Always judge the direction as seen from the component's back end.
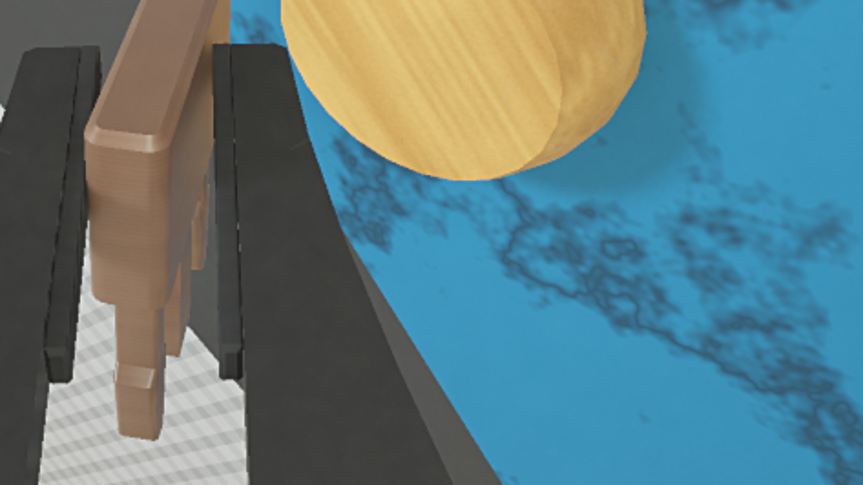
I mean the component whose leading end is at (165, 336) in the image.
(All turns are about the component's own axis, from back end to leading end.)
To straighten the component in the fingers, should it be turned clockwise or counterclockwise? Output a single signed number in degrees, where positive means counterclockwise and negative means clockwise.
+11

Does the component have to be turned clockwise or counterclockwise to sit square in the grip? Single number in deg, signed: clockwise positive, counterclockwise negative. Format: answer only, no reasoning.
-11
